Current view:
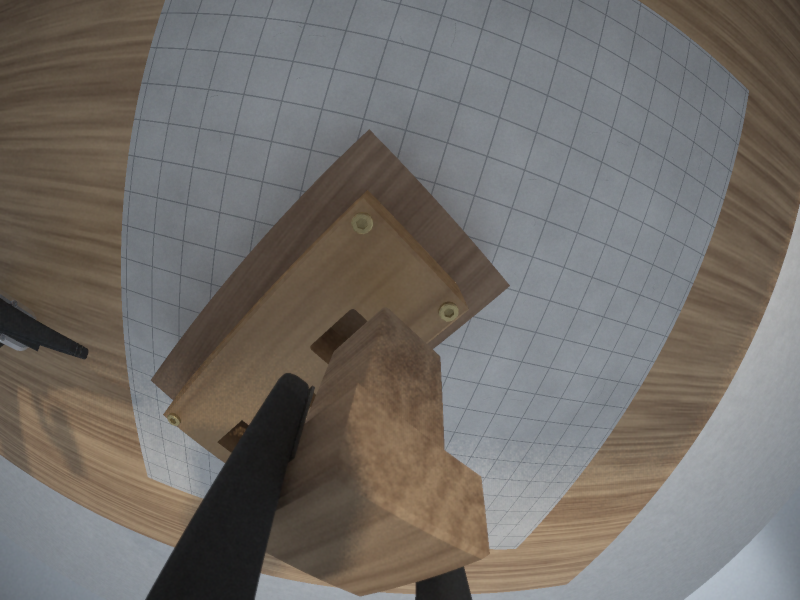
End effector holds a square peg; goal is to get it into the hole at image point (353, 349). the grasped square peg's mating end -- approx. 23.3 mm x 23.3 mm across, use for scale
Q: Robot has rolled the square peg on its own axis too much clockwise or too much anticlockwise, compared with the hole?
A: anticlockwise
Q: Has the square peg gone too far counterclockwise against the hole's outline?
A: Yes
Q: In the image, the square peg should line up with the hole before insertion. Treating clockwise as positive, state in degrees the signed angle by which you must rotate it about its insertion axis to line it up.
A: +2°
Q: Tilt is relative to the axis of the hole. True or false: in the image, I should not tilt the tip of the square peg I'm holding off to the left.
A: False
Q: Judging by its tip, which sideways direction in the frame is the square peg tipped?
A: Right
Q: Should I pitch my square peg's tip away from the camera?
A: Yes.
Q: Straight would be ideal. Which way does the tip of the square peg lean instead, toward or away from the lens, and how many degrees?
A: Toward the lens, 2°
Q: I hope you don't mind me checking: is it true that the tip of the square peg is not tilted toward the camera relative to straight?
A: No
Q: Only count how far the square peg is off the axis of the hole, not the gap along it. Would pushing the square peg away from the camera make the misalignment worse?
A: No
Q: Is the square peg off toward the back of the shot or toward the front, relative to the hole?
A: Toward the front
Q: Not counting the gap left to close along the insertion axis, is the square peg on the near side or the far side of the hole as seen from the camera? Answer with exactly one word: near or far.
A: near
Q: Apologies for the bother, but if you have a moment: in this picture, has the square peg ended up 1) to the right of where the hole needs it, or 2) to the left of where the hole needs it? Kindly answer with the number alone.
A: 1
